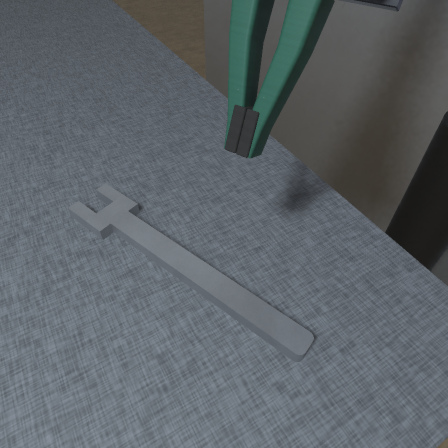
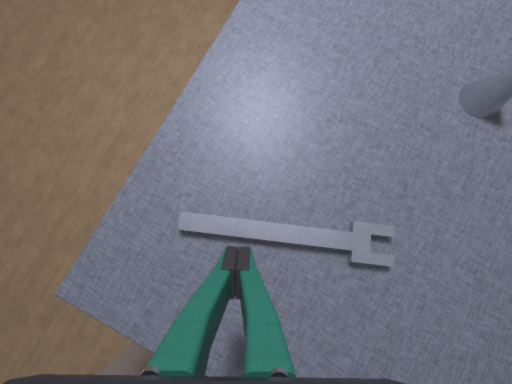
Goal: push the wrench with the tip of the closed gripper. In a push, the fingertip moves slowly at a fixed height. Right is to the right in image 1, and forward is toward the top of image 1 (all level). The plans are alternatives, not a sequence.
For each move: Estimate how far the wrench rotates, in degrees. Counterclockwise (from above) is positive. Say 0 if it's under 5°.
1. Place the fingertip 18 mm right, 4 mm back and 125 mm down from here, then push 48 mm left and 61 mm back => -27
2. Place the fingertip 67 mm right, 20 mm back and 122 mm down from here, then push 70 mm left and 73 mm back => -25
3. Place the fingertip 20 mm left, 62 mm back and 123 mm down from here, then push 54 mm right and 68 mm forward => 28
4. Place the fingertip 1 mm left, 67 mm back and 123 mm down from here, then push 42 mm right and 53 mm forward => 21
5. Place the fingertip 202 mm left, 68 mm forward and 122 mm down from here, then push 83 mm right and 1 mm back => -10
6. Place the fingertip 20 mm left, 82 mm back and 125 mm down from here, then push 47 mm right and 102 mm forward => 31
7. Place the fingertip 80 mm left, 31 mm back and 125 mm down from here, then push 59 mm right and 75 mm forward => 26
